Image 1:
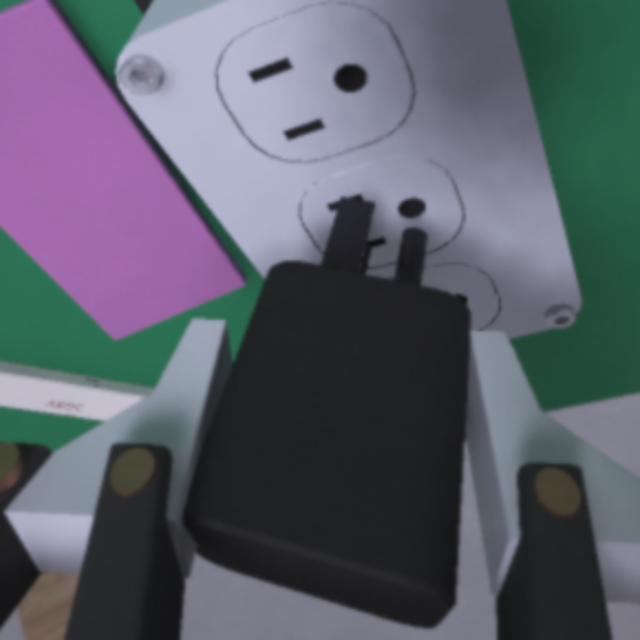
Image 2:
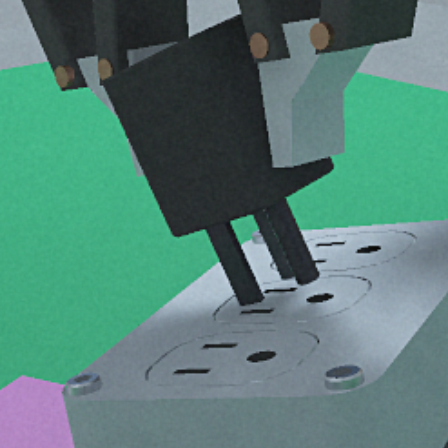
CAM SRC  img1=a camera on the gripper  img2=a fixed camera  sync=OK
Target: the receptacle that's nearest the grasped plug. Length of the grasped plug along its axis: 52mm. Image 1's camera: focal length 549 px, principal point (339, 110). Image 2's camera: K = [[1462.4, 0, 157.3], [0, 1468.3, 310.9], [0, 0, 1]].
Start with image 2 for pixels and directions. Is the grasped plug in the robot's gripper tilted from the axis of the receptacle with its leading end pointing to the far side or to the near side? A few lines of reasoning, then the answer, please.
If it were straight, the grasped plug would be seen about 74° from end-on
It's seen about 81° from end-on
Its back end leans 81 - 74 = 7° to the far side, so its leading end points to the near side
Final answer: near side
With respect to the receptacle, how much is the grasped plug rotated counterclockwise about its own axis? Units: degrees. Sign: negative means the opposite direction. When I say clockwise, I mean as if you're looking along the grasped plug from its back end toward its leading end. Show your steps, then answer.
Across its leading end, its midline runs from (266, 301) to (313, 271)
Matched to the receptacle, that would run from (277, 297) to (302, 275)
So it's rolled about 23° clockwise
Final answer: -23
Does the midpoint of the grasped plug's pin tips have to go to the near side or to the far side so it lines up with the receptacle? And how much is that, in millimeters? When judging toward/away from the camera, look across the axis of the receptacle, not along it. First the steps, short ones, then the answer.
Image 2: leading end at (290, 286), receptacle at (292, 299)
Image 1: leading end at (384, 227), receptacle at (382, 217)
Let g be the gap along the axis, d the offset away from image 2's camera, and s the offset to the right in image 2
s ≈ 0.1 mm
In image 2 it looks 2.7 mm out along the axis: 0.96 g + 0.29 d = 2.7
In image 1 it looks 1.9 mm out along the axis: 0.72 g - 0.54 d - 0.43 s = 1.9
Solving: g = 2.8 mm, d = 0.1 mm
Final answer: 0.1 mm to the near side
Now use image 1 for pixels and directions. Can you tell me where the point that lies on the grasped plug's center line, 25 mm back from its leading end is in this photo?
(357, 355)
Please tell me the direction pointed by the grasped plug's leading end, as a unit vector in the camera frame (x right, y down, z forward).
[0.23, -0.63, 0.74]
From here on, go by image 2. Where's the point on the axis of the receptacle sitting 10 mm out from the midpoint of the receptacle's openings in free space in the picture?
(283, 251)
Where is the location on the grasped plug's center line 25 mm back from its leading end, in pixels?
(238, 171)
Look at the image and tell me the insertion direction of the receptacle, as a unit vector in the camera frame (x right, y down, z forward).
[0.19, 0.94, 0.28]
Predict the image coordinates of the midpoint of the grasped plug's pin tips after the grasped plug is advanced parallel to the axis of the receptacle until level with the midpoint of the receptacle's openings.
(292, 299)
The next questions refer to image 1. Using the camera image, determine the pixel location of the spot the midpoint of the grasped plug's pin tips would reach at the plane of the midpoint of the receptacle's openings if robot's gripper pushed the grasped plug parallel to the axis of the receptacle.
(382, 216)
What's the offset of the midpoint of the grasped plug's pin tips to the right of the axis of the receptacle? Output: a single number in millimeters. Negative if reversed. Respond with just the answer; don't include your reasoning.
0.0
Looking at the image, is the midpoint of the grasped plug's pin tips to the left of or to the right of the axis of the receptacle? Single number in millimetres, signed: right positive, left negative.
0.0
